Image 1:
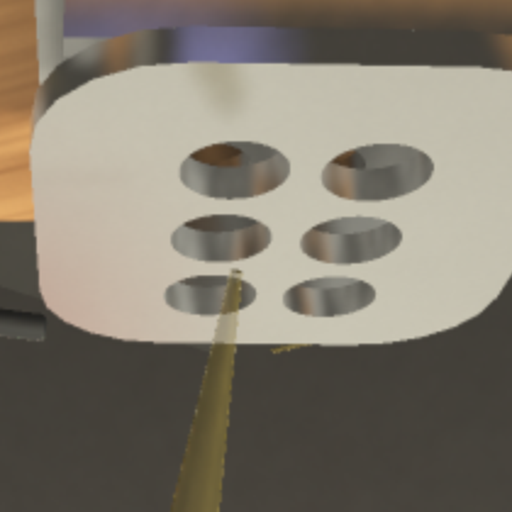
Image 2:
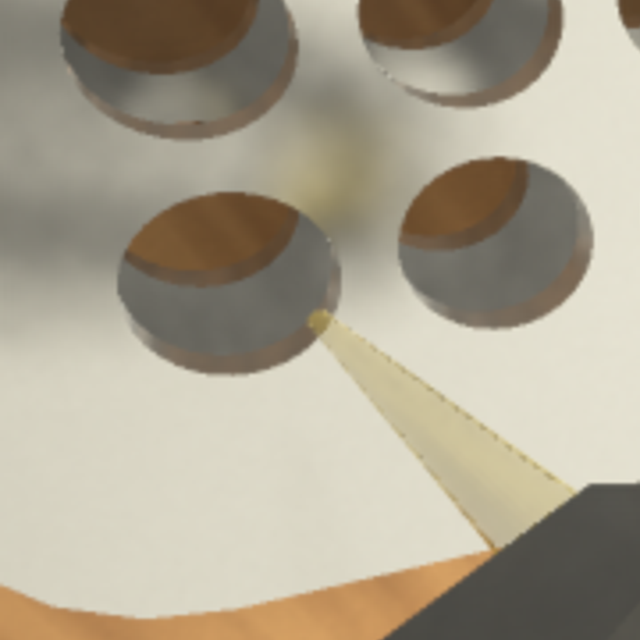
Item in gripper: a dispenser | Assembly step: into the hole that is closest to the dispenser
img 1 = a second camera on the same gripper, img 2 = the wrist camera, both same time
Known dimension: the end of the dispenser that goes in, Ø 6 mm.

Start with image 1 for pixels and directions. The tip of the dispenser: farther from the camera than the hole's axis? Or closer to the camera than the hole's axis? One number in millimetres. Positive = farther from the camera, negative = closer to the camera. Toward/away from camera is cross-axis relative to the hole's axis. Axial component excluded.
3

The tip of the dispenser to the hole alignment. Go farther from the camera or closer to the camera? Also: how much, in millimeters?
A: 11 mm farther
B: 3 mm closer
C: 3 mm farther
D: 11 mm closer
B

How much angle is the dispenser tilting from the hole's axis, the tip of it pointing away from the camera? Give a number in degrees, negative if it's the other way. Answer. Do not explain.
-12

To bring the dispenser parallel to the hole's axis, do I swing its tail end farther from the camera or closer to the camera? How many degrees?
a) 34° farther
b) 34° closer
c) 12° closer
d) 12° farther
c
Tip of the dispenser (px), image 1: (236, 271)
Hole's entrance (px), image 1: (234, 171)
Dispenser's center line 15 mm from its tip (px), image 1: (211, 415)
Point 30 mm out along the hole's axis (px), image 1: (244, 448)
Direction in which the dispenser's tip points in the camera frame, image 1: [0.18, -0.97, 0.18]
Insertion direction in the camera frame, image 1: [0.00, -0.91, 0.40]
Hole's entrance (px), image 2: (232, 285)
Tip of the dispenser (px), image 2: (319, 320)
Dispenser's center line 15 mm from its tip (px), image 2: (443, 436)
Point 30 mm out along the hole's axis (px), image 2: (304, 466)
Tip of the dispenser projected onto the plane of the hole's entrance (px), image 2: (295, 271)
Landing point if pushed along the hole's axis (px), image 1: (233, 187)

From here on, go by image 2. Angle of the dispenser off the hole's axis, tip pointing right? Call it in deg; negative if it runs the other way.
-11
